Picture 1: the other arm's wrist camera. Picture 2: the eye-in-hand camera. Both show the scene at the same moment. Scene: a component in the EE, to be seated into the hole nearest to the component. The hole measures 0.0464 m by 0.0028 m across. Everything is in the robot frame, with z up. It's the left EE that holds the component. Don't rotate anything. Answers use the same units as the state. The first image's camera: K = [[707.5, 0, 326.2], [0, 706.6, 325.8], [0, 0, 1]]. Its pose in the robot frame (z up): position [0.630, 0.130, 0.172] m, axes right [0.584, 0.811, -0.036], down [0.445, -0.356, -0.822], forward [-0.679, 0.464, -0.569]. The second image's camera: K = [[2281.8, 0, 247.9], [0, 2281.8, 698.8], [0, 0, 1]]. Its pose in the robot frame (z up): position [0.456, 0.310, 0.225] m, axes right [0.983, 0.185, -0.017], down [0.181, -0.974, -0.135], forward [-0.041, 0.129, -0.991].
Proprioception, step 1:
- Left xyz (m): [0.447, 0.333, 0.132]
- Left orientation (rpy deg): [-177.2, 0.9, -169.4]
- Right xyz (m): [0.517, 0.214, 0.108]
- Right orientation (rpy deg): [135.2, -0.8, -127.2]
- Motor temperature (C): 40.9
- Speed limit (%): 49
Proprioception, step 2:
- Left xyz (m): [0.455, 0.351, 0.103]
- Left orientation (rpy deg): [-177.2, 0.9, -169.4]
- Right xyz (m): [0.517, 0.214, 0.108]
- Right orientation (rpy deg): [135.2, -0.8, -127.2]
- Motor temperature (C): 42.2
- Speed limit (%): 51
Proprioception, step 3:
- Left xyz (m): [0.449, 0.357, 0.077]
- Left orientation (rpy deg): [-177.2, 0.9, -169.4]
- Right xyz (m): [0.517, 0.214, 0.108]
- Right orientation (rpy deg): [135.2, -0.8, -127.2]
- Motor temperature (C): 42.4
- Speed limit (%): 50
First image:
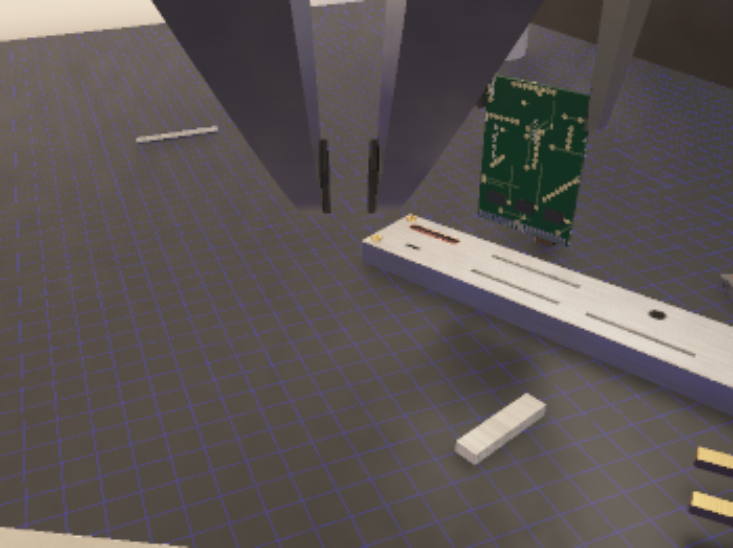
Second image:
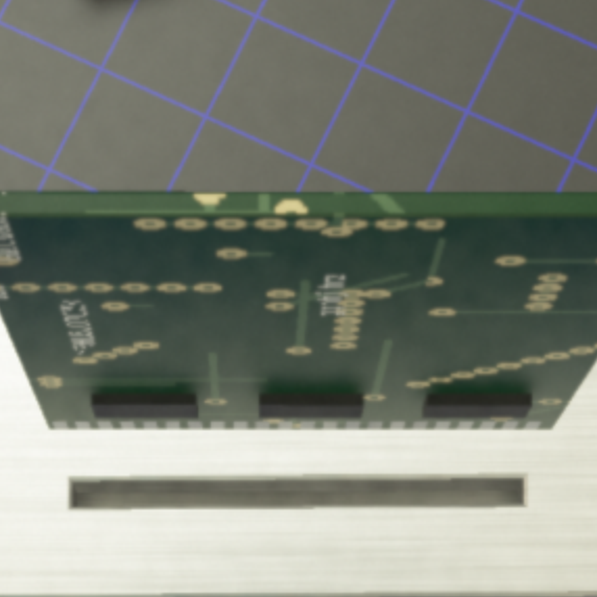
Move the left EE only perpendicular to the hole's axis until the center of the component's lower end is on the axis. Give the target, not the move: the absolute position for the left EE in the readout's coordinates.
[0.449, 0.357, 0.077]
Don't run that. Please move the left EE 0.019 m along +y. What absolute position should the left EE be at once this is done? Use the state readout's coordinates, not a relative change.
[0.449, 0.376, 0.077]
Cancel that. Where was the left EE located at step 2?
[0.455, 0.351, 0.103]
